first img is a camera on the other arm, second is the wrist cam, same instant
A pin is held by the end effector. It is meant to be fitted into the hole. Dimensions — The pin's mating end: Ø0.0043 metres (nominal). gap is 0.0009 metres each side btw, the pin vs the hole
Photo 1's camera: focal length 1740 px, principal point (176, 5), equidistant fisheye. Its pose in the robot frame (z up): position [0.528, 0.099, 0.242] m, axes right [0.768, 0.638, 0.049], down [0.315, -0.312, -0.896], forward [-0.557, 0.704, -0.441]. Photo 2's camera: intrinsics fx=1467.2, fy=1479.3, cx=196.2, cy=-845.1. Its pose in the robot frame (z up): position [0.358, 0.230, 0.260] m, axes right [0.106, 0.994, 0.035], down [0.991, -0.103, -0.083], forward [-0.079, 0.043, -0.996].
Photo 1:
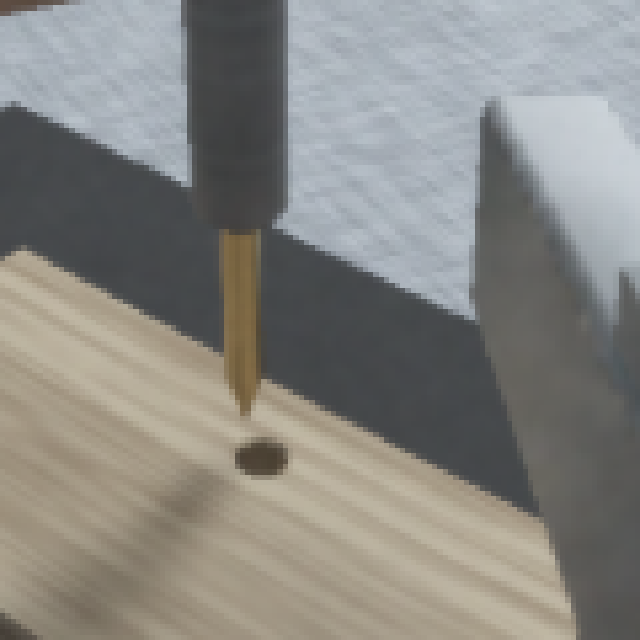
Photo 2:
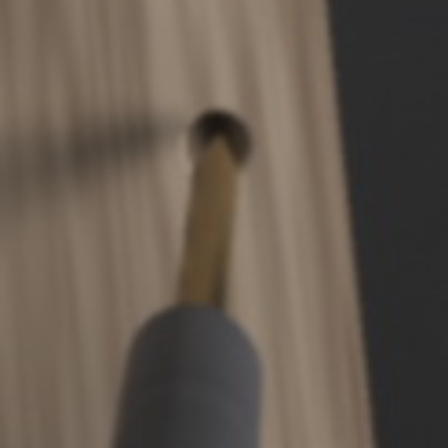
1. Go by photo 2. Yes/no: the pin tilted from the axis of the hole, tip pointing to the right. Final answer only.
yes
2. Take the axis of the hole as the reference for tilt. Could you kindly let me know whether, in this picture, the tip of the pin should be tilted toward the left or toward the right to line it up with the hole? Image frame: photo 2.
The tip should be tilted toward the left.
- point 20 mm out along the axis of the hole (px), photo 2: (227, 285)
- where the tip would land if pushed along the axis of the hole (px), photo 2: (217, 113)
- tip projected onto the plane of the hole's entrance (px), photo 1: (242, 444)
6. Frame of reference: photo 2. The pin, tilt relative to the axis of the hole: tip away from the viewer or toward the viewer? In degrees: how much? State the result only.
away, 1.2 deg
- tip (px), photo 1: (245, 417)
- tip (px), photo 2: (219, 137)
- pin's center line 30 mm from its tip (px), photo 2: (194, 364)
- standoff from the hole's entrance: 0.4 cm
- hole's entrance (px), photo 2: (216, 146)
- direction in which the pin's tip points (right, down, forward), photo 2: [0.08, 0.09, 0.99]
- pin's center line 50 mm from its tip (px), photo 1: (236, 51)
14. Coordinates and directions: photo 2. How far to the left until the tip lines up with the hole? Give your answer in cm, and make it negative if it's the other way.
0.0
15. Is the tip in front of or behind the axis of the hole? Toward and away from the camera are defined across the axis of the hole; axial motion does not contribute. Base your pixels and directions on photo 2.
in front
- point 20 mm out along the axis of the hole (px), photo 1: (274, 320)
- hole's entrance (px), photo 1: (260, 457)
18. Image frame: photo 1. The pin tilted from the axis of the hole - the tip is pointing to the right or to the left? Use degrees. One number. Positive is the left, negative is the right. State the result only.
-4.7
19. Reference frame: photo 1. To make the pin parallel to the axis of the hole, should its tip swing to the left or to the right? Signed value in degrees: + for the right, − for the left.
-4.7
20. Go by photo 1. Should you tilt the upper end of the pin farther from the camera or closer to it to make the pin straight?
farther
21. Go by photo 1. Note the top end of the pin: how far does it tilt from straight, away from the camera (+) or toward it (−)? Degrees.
-4.5°
